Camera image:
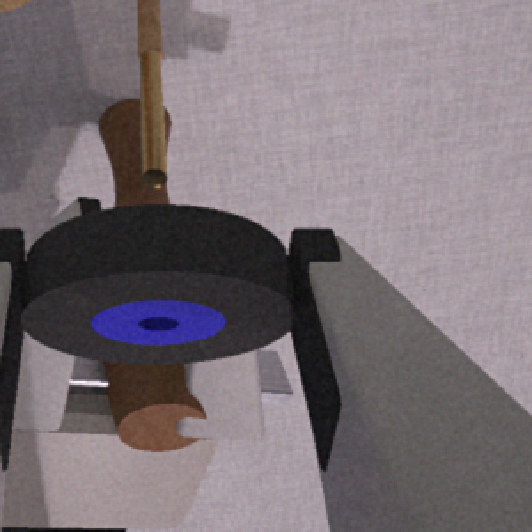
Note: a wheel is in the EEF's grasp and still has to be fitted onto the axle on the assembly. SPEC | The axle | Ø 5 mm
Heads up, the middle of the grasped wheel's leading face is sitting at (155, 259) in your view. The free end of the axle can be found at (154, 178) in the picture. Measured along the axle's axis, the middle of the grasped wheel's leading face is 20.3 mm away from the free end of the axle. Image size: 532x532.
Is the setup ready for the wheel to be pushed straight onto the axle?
No. Tilt the wheel's tail end 17 deg toward the camera, pivoting on its leading end. Shift the wheel 3 mm away from the camera. Then push it straight on.
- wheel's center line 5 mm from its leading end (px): (157, 292)
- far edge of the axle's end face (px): (154, 188)
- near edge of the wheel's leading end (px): (154, 201)
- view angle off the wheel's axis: 69 deg
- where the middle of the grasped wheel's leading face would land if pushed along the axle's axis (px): (152, 165)
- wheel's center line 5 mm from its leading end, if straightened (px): (156, 287)
